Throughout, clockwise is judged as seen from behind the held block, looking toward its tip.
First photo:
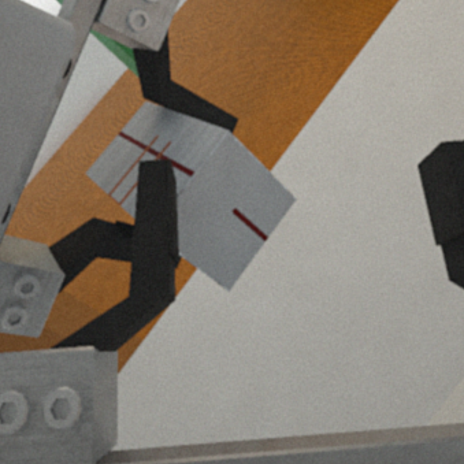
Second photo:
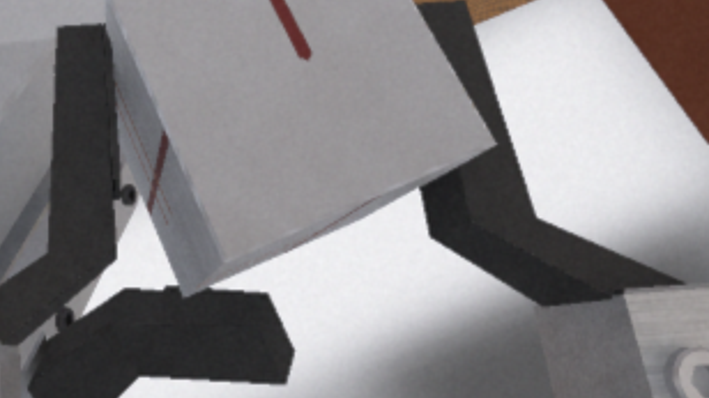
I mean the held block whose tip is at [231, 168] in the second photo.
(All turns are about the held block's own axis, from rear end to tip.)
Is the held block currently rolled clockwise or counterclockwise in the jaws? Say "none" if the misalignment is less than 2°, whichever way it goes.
counterclockwise
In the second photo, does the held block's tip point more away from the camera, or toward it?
away
